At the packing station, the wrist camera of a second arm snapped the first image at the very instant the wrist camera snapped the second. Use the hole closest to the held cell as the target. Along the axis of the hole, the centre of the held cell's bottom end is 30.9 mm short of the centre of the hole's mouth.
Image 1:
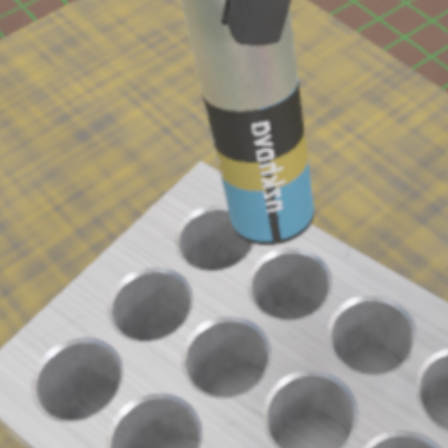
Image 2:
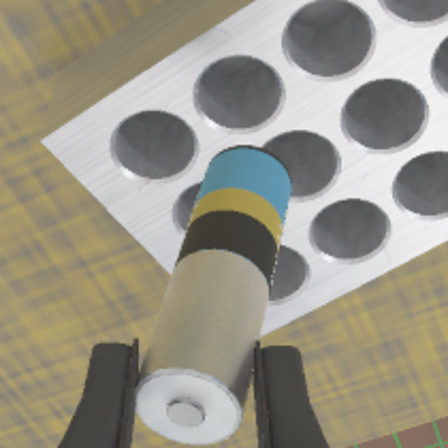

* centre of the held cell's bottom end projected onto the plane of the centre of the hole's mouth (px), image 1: [282, 290]
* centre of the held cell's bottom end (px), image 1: [272, 217]
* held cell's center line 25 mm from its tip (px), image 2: [228, 255]
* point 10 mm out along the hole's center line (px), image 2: [240, 118]
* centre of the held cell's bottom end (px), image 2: [248, 180]

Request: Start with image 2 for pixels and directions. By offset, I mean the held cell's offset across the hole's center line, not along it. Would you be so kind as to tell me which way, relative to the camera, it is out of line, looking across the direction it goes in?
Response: Away from the camera

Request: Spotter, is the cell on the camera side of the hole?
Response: No
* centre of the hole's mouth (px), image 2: [239, 95]
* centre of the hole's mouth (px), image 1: [289, 283]
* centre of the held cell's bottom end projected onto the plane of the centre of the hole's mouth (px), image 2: [244, 104]

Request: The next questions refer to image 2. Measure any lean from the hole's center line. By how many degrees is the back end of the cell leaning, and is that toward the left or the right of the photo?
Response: 10.4°, toward the left.

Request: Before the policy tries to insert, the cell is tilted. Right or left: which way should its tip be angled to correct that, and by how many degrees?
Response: Left, 10.4 degrees
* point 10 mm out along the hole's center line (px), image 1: [287, 261]

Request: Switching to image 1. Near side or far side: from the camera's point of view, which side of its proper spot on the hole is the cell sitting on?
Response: Near side

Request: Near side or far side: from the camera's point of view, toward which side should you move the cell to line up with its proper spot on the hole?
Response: Far side
